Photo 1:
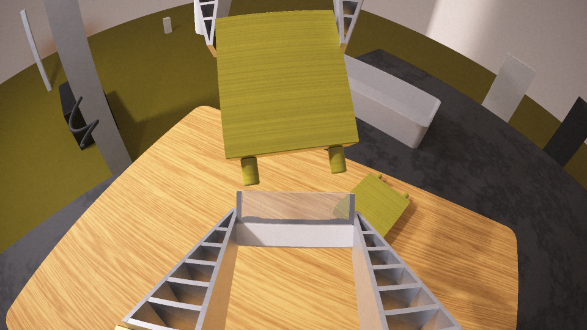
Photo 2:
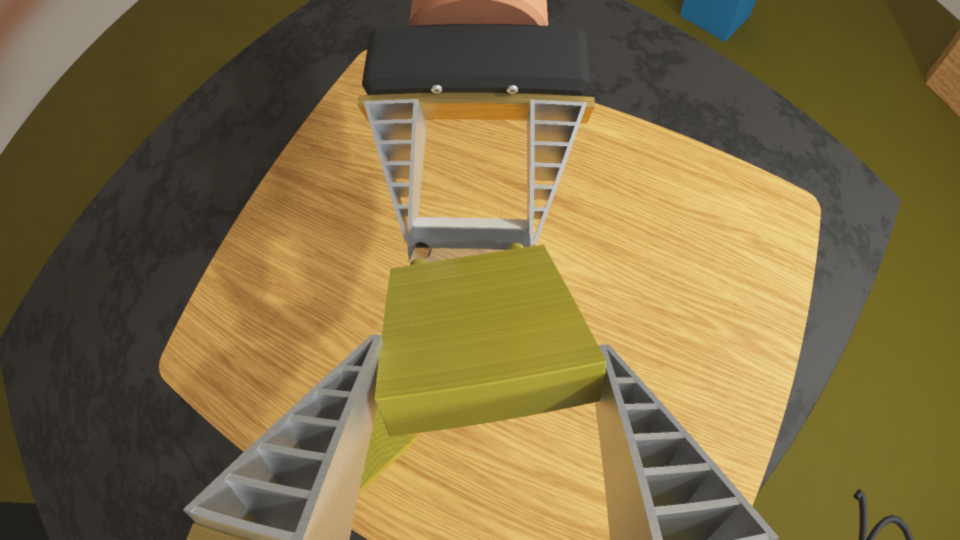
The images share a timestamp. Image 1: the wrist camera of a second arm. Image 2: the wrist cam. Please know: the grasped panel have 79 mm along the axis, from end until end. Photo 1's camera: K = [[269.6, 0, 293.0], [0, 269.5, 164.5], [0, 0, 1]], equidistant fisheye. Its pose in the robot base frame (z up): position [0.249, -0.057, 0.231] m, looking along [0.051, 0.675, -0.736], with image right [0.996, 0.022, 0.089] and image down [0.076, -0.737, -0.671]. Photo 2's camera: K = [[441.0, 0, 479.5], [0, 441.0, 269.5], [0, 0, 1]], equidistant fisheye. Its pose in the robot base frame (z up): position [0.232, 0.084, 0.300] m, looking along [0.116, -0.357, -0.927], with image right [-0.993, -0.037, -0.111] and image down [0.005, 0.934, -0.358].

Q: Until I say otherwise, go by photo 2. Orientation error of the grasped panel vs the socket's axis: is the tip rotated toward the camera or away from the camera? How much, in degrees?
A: 1° away

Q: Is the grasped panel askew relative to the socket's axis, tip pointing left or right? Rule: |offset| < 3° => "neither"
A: left

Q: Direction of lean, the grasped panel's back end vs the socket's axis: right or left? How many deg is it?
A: 9° right

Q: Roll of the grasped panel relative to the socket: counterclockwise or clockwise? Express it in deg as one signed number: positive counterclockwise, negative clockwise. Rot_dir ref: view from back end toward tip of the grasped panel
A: 7

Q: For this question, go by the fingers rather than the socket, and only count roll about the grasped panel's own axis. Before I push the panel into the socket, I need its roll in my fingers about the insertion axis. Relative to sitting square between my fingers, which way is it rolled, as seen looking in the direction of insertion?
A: Counterclockwise

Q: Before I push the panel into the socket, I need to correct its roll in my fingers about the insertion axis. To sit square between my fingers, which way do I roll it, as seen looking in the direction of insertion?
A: Clockwise

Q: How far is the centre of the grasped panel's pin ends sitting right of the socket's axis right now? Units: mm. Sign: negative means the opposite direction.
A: 0

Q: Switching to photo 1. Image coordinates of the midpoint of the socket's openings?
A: [295, 192]

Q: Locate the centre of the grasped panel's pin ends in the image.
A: [296, 179]

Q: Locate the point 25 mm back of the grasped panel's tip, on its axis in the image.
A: [288, 123]

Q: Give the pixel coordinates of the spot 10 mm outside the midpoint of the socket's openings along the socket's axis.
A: [296, 169]

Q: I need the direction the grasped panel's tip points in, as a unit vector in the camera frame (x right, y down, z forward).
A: [0.14, 0.99, -0.04]

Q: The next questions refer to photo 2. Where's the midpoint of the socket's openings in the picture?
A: [468, 251]

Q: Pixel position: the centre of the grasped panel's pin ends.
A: [466, 258]

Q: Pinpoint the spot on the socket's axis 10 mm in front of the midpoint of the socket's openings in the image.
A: [466, 263]

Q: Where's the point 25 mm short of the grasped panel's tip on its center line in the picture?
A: [473, 290]

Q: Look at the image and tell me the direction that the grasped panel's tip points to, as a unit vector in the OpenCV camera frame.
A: [-0.11, -0.48, 0.87]

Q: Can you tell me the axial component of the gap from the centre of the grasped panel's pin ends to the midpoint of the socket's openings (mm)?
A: 6

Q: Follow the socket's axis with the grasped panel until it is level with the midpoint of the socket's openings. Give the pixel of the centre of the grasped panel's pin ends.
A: [468, 251]

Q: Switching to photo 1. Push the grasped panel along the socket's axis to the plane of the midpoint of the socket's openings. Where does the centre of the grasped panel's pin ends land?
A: [296, 192]

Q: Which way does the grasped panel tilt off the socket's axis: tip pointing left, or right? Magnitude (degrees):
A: 9° right

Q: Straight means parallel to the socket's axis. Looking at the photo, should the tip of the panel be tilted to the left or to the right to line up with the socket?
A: To the left.
